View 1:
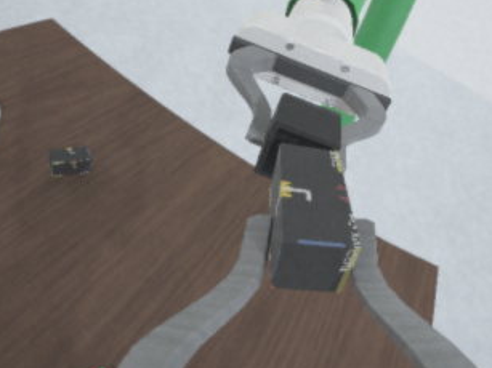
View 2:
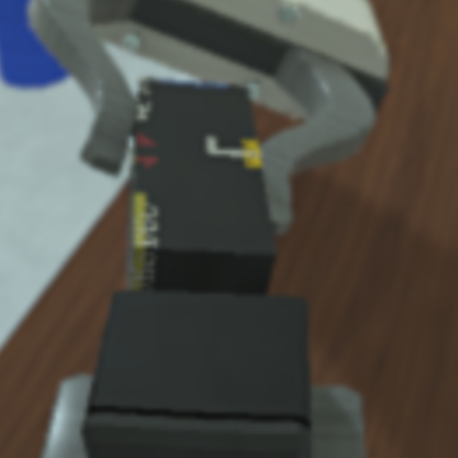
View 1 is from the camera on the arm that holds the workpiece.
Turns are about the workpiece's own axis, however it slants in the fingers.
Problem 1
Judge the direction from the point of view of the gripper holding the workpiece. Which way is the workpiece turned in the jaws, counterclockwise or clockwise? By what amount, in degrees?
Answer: Clockwise, 14 degrees
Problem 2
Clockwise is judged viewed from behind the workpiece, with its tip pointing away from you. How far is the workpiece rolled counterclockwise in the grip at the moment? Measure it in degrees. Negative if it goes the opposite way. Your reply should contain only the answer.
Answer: -14
